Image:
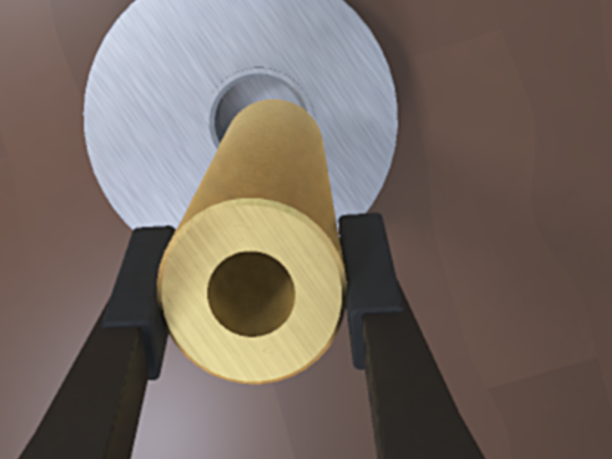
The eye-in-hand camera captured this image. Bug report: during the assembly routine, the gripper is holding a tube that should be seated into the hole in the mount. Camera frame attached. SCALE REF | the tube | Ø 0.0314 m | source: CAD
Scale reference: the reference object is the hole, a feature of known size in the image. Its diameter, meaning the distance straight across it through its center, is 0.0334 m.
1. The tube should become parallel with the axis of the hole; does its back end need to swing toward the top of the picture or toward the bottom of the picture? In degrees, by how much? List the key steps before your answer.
Leading end at (273, 148)
50 mm back along its center line: (267, 188)
If it were straight, that would be at (267, 188)
The difference has a component of 0.0 px toward the bottom of the picture
At about 3.92 px/mm, that's 0.0 / 3.92 = 0.0 mm
Its back end leans asin(0.0 / 50) = 0° that way
Answer: 0°

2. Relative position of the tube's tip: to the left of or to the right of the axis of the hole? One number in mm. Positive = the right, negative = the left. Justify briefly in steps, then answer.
Leading end at (273, 148), hole at (258, 123)
Gap along the axis ≈ 42.6 mm
Pushed straight in, it lands at (277, 125)
Its miss has a component of 18.7 px to the right
Scale that way ≈ 2.71 px/mm
Offset = 18.7 / 2.71 = 6.9 mm
Answer: +6.9
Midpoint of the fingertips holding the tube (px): (258, 245)
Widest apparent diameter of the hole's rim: 90 px
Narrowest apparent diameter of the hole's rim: 89 px
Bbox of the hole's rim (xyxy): [213, 78, 304, 167]
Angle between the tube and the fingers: 14°
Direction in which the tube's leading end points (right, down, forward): [0.05, -0.07, 1.00]
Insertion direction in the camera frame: [0.05, -0.07, 1.00]
